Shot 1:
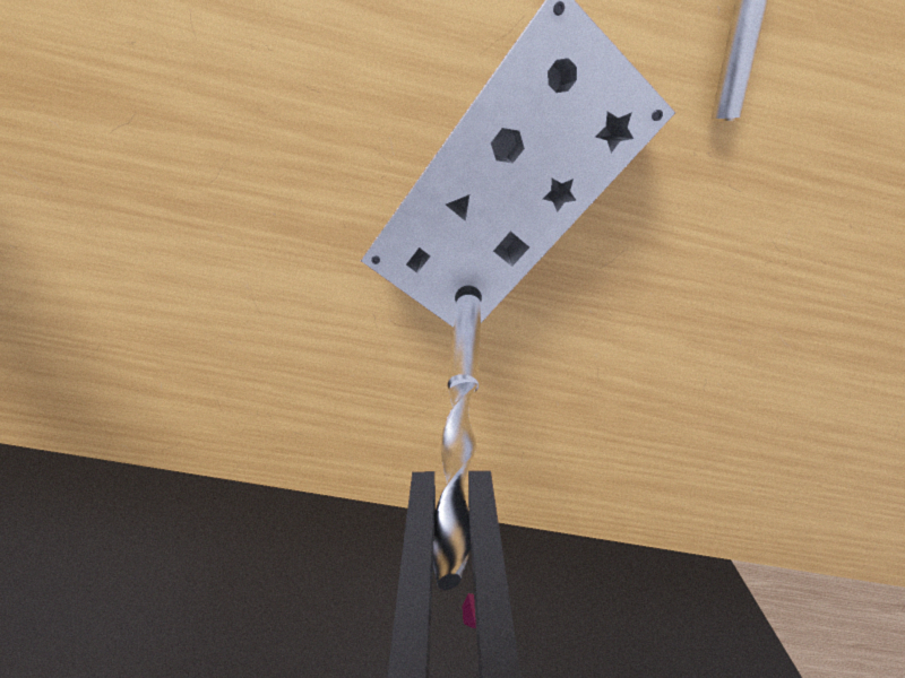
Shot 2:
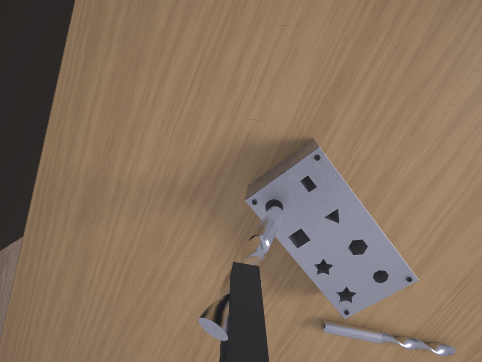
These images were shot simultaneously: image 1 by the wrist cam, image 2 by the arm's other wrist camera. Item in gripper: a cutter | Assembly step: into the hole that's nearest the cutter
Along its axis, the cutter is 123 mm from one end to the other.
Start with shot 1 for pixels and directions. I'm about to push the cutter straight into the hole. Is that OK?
Not yet. Swing the cutter's rear end 3° to the right and 11° toward the viewer, pivoting on its leading end. Move the cutter 1 mm away from the viewer. Then slide it straight in.
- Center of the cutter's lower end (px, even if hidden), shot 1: (468, 303)
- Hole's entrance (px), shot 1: (468, 298)
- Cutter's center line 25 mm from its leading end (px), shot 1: (466, 336)
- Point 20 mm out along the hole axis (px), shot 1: (468, 314)
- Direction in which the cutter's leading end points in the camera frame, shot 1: [0.07, -0.64, 0.77]
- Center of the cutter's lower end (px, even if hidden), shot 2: (275, 213)
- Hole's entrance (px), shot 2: (273, 207)
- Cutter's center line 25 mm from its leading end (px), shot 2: (269, 226)
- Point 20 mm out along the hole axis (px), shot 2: (274, 219)
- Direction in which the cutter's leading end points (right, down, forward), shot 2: [0.28, -0.21, 0.94]
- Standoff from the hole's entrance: 10 mm
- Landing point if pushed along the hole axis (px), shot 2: (275, 208)
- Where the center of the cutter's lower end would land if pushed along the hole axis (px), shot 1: (468, 295)
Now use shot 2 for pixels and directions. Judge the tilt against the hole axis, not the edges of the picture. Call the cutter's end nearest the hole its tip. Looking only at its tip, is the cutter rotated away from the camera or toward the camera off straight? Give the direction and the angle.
Away from the camera, 6°
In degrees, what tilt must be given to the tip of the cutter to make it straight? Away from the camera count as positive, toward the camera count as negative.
-6°
